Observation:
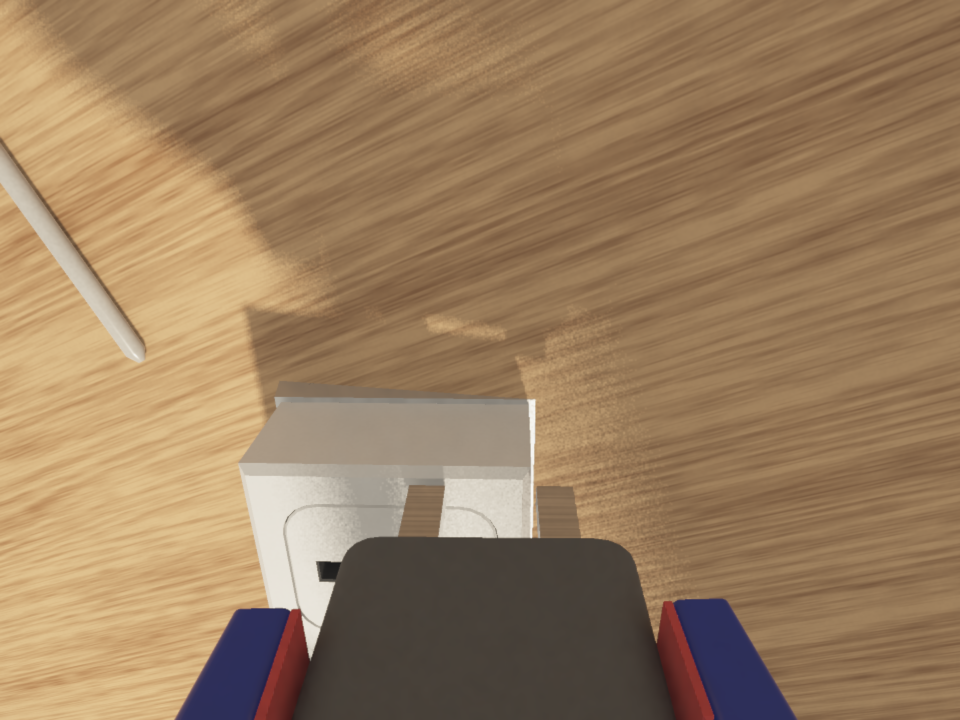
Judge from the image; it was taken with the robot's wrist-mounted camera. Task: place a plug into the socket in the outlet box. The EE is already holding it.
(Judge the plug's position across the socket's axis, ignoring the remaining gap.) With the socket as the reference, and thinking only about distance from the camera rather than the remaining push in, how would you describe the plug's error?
Closer to the camera than the target

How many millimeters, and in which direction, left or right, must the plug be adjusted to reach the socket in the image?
15.2 mm, left
